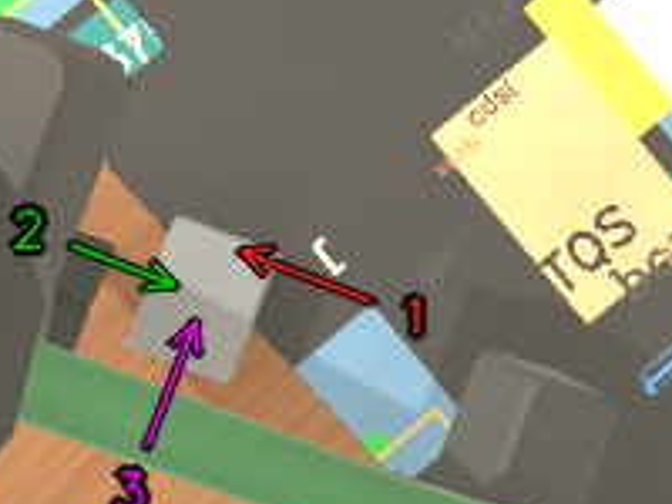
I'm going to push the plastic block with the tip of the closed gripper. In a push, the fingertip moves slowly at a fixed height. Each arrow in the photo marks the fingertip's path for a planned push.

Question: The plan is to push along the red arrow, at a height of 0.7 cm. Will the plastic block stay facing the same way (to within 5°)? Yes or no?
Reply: No
